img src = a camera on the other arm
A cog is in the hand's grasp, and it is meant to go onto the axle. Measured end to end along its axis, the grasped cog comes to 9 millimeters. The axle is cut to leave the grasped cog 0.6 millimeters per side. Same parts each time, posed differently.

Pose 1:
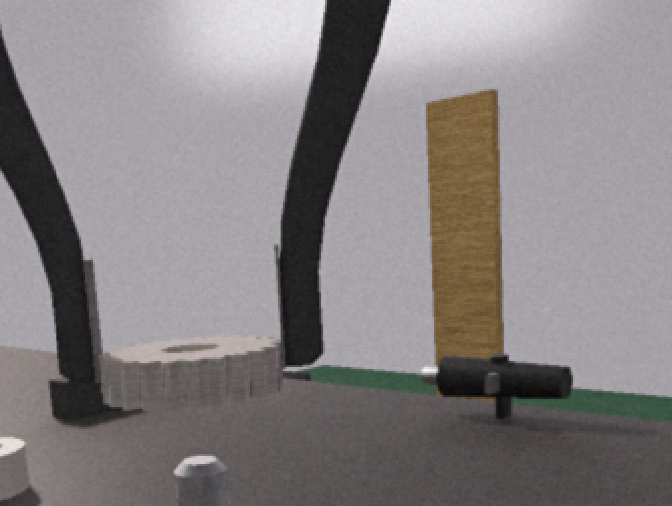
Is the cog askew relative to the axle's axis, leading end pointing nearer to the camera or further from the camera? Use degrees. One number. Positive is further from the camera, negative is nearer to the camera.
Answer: 0
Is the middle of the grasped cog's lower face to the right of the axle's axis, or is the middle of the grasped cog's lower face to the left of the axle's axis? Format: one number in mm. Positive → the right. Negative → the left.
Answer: 0.0
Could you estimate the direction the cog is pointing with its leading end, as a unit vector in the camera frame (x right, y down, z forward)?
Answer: [0.08, 0.98, 0.18]
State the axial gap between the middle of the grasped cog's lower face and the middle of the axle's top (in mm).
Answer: 14.0 mm

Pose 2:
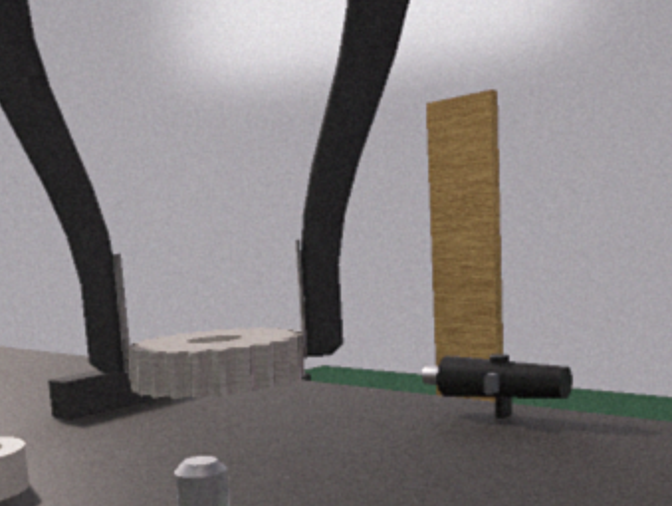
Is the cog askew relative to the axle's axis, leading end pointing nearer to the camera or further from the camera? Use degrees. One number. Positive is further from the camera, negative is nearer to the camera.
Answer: 0
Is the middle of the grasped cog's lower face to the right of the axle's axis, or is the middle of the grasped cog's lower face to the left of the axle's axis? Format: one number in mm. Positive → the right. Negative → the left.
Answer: 5.0
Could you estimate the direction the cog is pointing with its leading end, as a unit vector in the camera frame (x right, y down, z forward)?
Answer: [0.08, 0.98, 0.18]
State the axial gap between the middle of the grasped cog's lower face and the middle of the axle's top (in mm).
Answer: 14.7 mm

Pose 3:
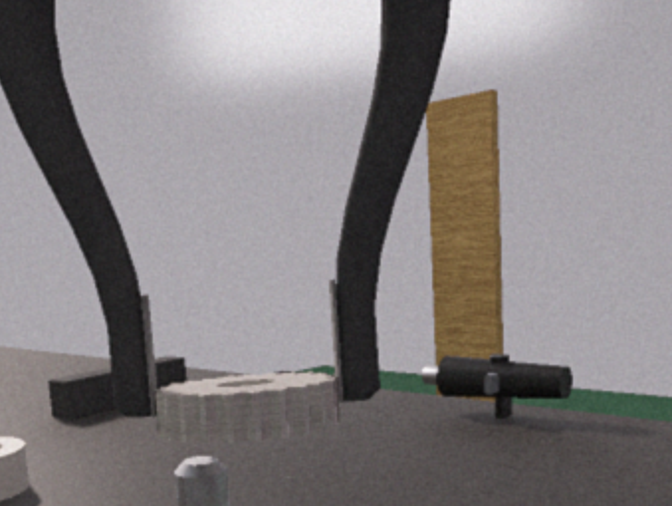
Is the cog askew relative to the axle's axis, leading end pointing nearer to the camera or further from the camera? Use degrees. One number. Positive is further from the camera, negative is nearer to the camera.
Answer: -4
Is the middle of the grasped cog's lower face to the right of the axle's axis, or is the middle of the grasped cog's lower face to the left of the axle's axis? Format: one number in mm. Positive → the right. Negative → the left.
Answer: 10.3
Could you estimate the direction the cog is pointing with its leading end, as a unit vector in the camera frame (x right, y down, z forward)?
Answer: [0.08, 0.99, 0.11]
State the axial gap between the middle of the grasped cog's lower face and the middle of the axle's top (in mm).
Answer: 6.5 mm

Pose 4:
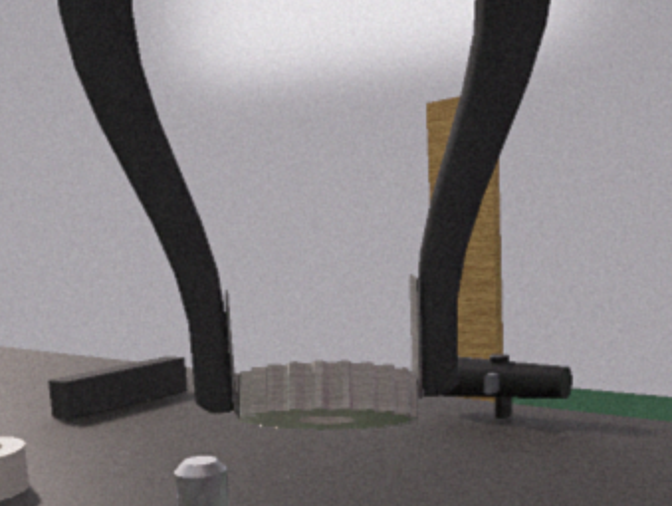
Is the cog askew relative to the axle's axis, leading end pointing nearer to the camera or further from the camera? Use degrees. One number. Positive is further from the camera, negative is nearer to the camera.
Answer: -19
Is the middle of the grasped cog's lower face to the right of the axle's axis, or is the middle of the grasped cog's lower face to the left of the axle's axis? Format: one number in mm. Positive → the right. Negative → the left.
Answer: 25.8
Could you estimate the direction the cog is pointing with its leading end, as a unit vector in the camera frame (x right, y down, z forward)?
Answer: [-0.01, 0.99, -0.15]
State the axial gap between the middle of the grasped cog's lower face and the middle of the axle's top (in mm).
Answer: 6.2 mm

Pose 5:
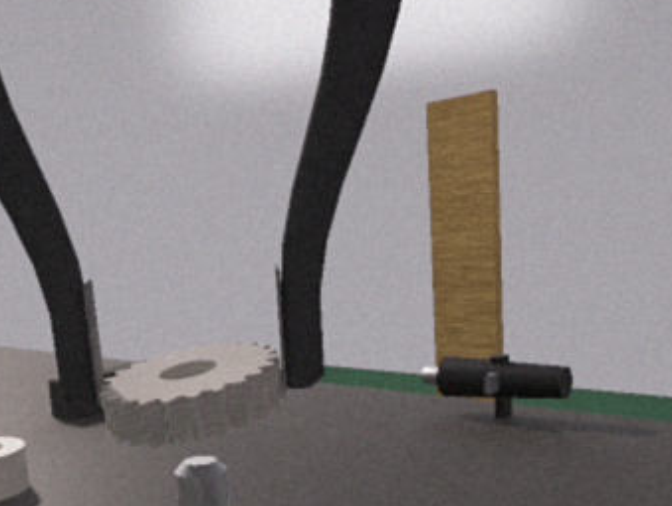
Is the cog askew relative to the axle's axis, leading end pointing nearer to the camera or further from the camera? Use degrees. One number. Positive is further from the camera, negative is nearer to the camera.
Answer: 7
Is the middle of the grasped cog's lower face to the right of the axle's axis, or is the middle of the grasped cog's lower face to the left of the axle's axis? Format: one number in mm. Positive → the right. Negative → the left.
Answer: 0.3
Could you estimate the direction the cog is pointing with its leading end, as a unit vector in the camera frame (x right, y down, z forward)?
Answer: [0.20, 0.93, 0.30]
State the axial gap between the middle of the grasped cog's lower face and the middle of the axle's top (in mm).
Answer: 10.1 mm

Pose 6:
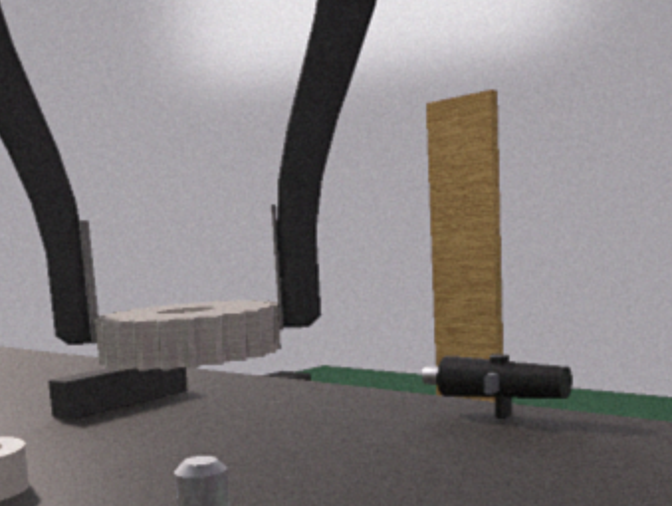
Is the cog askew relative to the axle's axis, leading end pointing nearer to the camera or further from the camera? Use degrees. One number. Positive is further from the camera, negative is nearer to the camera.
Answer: 0
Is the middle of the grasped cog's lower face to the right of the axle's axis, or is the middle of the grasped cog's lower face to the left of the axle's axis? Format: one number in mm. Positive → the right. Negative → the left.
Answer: -0.1
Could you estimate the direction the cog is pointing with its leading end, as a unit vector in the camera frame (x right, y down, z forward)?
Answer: [0.08, 0.98, 0.18]
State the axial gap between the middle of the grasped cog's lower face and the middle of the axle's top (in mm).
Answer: 21.5 mm

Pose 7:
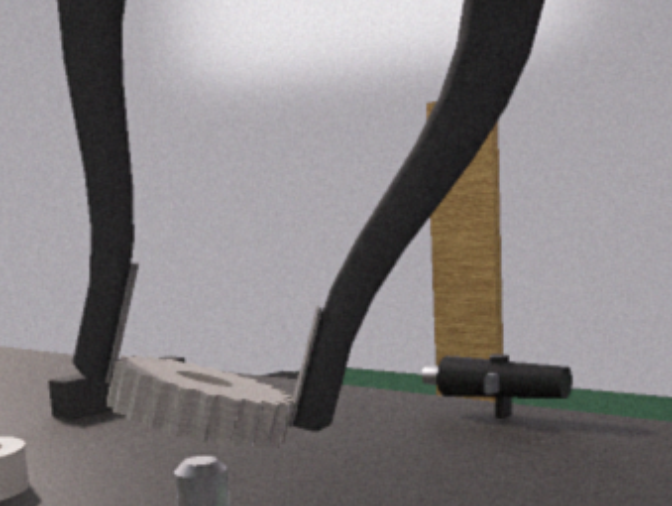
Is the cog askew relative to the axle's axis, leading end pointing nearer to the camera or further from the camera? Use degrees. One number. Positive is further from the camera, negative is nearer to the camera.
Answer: 0
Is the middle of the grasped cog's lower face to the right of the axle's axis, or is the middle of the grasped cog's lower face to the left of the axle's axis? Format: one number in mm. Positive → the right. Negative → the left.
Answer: -0.1
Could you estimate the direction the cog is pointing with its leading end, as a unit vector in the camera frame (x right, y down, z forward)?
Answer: [-0.23, 0.96, 0.16]
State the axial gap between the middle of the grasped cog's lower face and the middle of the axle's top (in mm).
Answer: 8.5 mm

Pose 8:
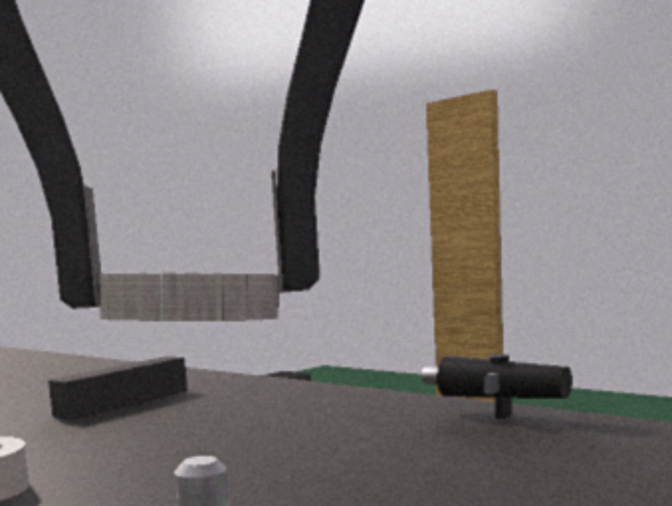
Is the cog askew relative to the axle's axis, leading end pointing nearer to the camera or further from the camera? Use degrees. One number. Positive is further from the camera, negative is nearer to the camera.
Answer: -3
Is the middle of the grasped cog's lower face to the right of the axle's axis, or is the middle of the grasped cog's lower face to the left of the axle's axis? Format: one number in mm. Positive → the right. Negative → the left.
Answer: 0.4
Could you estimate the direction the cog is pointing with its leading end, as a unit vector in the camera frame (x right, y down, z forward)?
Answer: [0.00, 0.99, 0.12]
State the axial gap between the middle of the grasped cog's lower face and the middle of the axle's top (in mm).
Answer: 28.1 mm
